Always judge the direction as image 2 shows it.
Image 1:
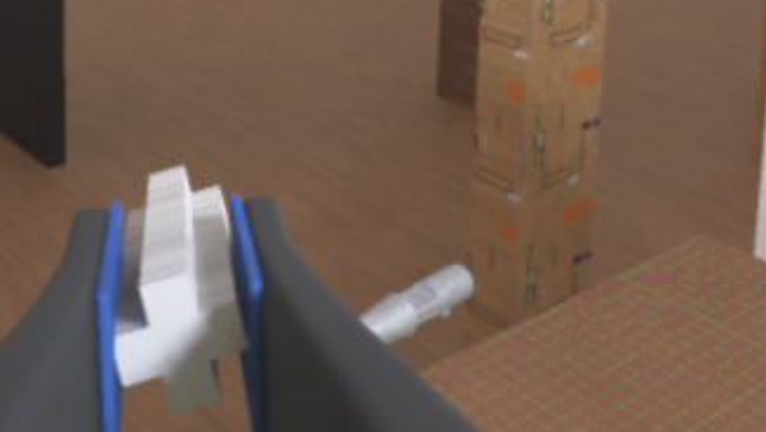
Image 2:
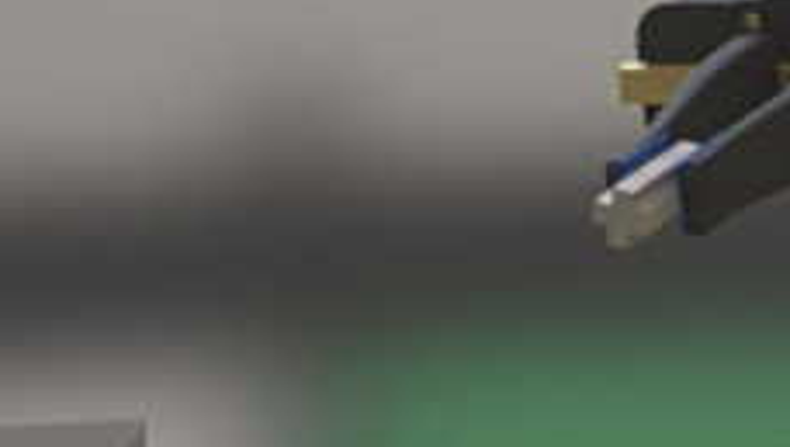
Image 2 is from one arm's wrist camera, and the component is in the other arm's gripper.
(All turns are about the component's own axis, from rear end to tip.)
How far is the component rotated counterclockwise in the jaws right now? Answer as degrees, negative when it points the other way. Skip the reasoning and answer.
-12
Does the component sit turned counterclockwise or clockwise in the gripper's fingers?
clockwise
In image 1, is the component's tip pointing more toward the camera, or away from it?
away
